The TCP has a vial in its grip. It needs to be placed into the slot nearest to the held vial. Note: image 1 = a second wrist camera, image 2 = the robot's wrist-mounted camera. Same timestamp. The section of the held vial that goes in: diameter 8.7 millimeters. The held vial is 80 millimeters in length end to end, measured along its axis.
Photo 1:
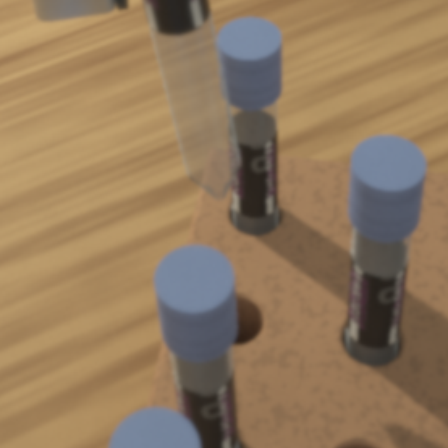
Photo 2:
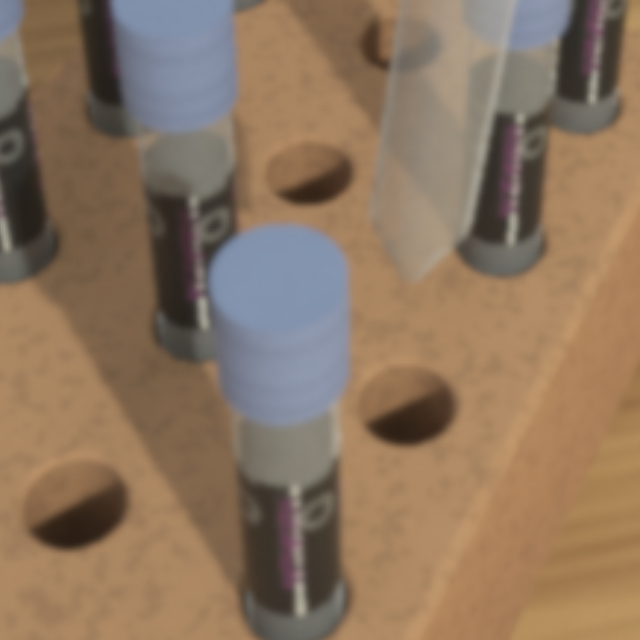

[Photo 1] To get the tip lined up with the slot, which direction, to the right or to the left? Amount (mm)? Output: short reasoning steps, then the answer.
Tip at [219, 194], slot at [235, 318]
Gap along the axis ≈ 26.7 mm
Pushed straight in, it lands at [226, 291]
Its miss has a component of 7.3 px to the left
Scale that way ≈ 5.7 px/mm
Offset = 7.3 / 5.7 = 1.3 mm
So: right, 1.3 mm
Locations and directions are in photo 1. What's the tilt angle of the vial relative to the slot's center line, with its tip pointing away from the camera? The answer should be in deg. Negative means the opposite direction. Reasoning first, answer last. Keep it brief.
Tip at [219, 194]
30 mm back along its center line: [190, 63]
If it were straight, that would be at [210, 58]
The difference has a component of 3.3 px nearer to the camera
At about 4.82 px/mm, that's 3.3 / 4.82 = 0.7 mm
Its tail end leans asin(0.7 / 30) = 1° that way, so its tip points further from the camera
So: 1
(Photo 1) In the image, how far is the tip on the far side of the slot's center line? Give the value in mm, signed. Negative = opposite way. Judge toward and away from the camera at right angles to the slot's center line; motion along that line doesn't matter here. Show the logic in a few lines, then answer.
Photo 1: tip at [219, 194], slot at [235, 318]
Photo 2: tip at [410, 272], slot at [406, 401]
Let g be the gap along the axis, d the offset away from photo 1's camera, and s the offset to the right in photo 1
s ≈ -1.3 mm
In photo 1 it looks 19.2 mm out along the axis: 0.54 g + 0.84 d + 0.01 s = 19.2
In photo 2 it looks 11.0 mm out along the axis: 0.59 g - 0.79 d + 0.17 s = 11.0
Solving: g = 26.7 mm, d = 5.7 mm
So: 5.7
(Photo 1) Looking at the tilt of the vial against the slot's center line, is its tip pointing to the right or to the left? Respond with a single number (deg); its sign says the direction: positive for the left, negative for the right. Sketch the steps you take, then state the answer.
Tip at [219, 194]
30 mm back along its center line: [190, 63]
If it were straight, that would be at [210, 58]
The difference has a component of 20.3 px to the left
At about 7.06 px/mm, that's 20.3 / 7.06 = 2.9 mm
Its tail end leans asin(2.9 / 30) = 6° that way, so its tip points to the right
So: -6
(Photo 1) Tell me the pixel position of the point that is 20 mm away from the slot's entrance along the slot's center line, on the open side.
[231, 248]
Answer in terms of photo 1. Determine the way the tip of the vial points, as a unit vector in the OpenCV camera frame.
[0.18, 0.73, 0.66]
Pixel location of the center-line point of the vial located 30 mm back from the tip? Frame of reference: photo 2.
[453, 23]
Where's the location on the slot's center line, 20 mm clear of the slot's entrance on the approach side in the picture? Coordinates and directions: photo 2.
[409, 271]
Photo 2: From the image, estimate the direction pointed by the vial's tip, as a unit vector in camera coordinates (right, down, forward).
[-0.15, 0.76, 0.63]
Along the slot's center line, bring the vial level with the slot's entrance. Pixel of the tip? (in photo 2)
[406, 450]
